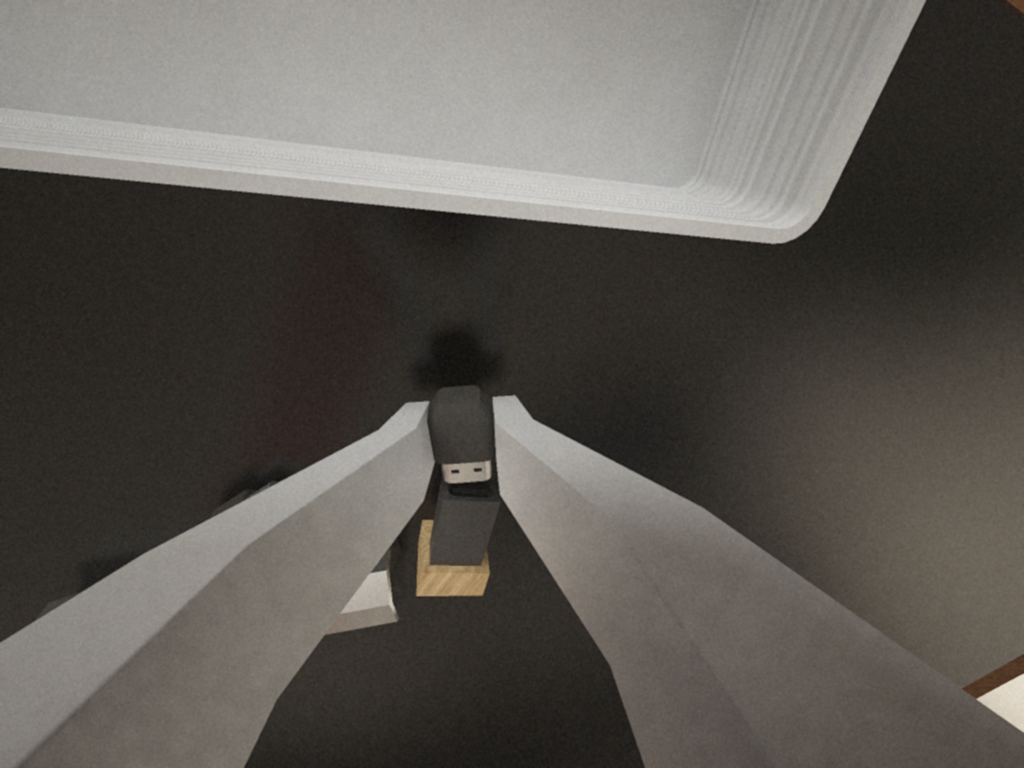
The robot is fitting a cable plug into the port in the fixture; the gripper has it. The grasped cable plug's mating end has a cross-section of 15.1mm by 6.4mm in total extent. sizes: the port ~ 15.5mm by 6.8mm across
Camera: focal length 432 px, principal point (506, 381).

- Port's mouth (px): (471, 489)
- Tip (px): (467, 474)
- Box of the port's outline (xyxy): [447, 480, 494, 497]
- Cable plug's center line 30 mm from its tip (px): (459, 399)
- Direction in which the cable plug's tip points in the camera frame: [0.02, 0.80, 0.60]
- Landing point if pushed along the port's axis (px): (462, 495)
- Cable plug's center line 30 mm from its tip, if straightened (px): (486, 395)
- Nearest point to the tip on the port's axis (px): (476, 468)
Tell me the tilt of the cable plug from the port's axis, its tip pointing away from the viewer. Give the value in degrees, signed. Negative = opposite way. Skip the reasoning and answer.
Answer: 7
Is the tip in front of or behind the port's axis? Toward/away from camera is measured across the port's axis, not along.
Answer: In front
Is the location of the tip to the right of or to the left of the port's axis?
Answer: Left
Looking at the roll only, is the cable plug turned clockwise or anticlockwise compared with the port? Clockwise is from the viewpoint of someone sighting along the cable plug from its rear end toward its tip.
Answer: Clockwise
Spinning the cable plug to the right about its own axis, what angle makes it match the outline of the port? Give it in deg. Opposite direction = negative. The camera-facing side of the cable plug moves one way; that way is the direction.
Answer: 3
